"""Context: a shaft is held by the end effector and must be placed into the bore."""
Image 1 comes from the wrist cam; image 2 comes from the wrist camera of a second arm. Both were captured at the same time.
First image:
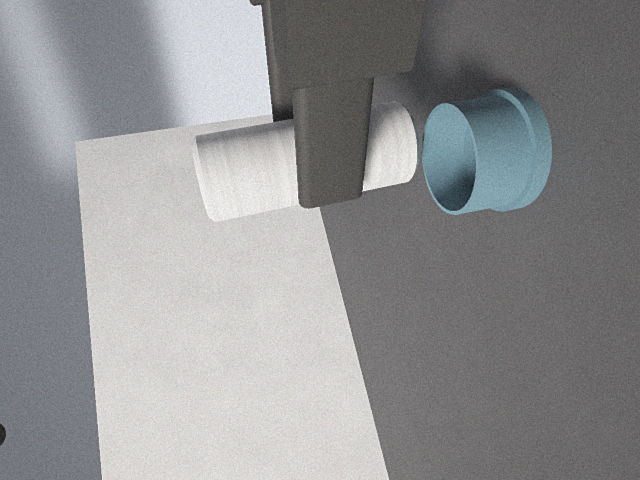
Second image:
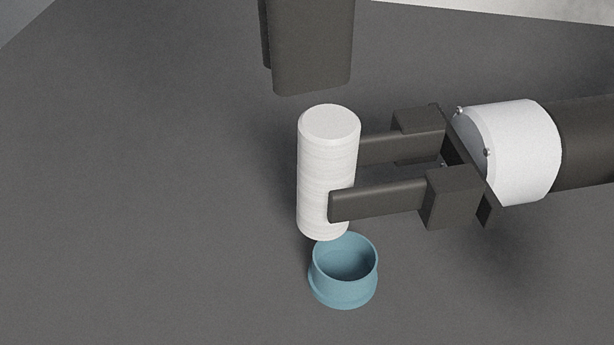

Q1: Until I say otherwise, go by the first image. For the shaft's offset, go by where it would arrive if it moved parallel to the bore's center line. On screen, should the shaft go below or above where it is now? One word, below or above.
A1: below

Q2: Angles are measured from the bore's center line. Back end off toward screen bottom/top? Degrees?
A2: Toward screen bottom, 1.6°

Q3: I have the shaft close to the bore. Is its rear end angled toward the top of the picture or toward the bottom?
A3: Bottom

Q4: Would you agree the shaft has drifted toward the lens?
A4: No

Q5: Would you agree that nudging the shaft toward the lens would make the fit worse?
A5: No

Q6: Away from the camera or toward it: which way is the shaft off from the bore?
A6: away
